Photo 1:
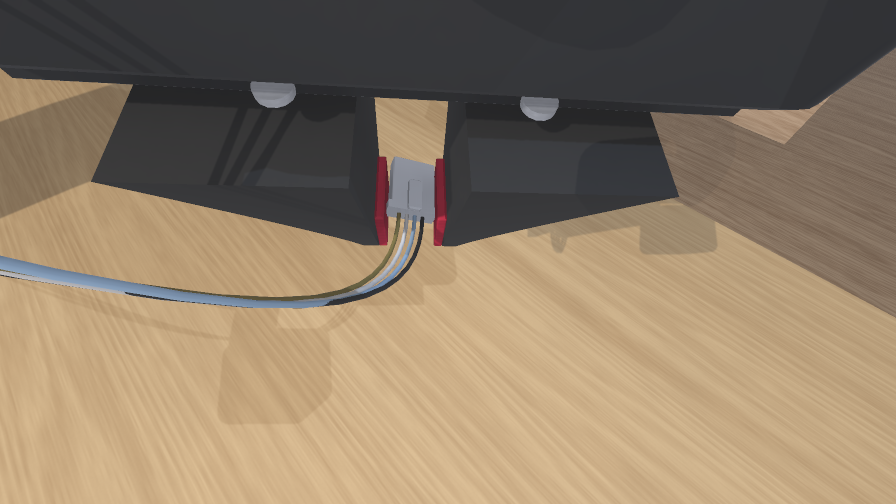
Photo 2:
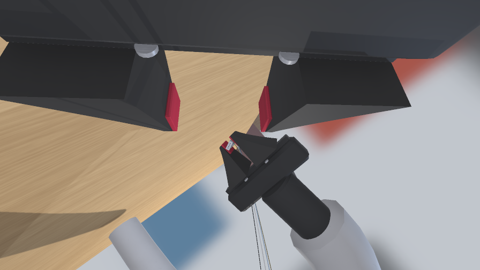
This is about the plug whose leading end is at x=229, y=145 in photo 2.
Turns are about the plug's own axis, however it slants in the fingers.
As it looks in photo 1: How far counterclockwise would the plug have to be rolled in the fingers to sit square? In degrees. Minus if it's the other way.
16
